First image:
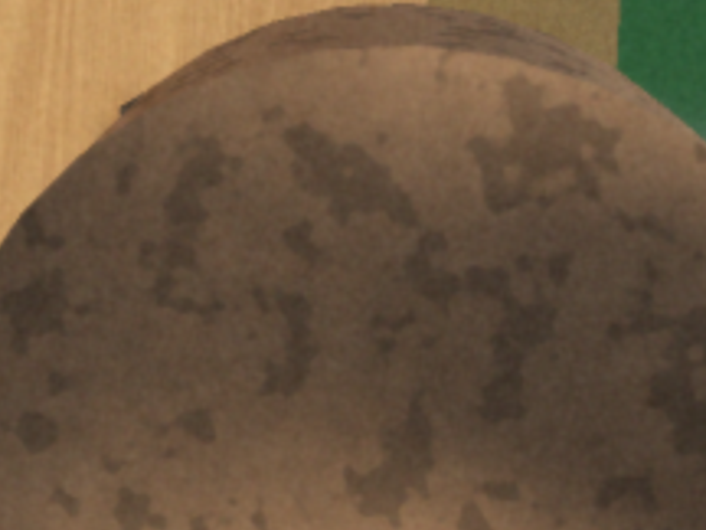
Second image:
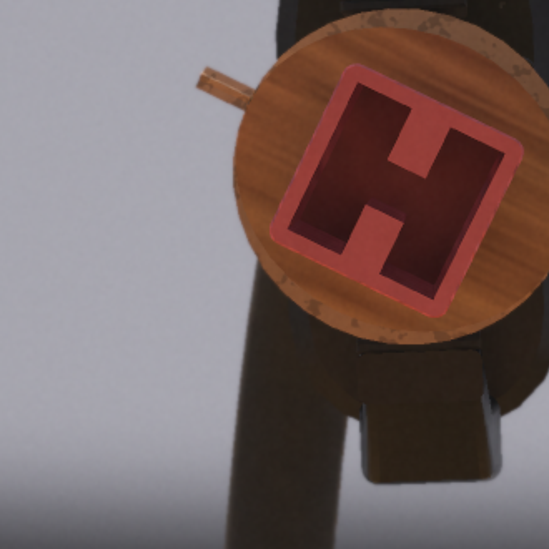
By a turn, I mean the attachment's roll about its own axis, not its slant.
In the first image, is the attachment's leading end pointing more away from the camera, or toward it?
Away
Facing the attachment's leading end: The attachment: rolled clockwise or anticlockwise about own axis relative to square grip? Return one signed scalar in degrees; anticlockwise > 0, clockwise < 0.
-28
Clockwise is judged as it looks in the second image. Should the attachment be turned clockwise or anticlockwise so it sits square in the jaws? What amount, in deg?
Anticlockwise, 28°
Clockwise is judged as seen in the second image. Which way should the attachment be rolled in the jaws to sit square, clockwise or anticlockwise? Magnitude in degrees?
Anticlockwise, 28°
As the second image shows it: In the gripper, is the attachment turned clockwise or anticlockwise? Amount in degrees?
Clockwise, 28°
